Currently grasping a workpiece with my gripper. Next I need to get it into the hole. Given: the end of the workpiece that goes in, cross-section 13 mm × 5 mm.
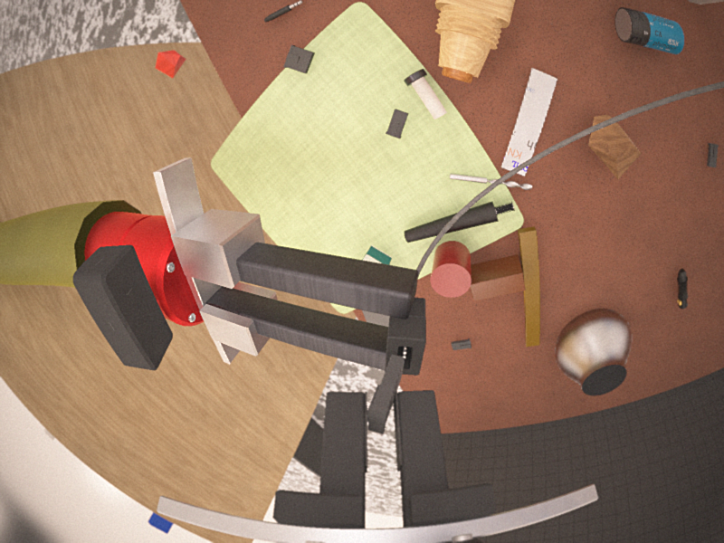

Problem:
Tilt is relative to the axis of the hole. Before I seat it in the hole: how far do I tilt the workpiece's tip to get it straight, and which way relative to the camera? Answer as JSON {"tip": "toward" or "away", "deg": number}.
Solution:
{"tip": "toward", "deg": 4}
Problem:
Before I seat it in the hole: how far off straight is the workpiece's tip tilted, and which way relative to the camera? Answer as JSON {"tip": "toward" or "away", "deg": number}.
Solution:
{"tip": "away", "deg": 4}
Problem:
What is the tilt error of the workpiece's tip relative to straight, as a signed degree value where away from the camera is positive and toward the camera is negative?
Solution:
+4°
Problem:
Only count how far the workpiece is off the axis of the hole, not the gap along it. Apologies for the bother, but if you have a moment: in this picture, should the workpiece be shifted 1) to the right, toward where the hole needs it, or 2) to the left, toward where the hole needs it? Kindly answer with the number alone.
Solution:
1
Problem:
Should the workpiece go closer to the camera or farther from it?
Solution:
Closer
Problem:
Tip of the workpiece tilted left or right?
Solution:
Right
